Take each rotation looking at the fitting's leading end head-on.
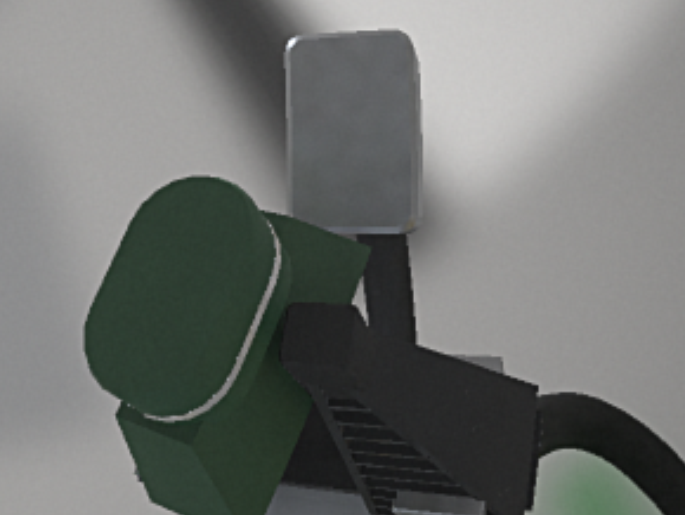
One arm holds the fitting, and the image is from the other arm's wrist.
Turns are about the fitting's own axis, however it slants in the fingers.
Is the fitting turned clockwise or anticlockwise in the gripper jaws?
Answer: Clockwise
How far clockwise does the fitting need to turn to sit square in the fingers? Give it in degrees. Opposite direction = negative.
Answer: -13
